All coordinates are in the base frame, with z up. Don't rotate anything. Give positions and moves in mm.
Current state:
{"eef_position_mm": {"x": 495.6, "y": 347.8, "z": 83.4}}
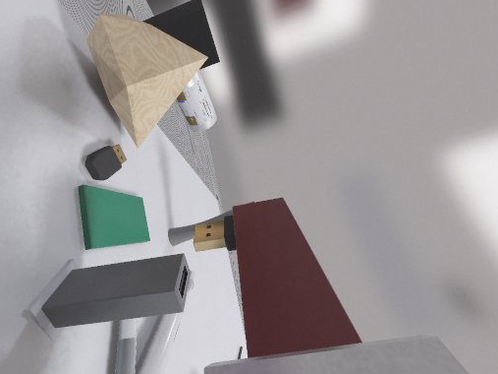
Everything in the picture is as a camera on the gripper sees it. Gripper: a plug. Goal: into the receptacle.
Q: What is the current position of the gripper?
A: {"x": 495.6, "y": 347.8, "z": 83.4}
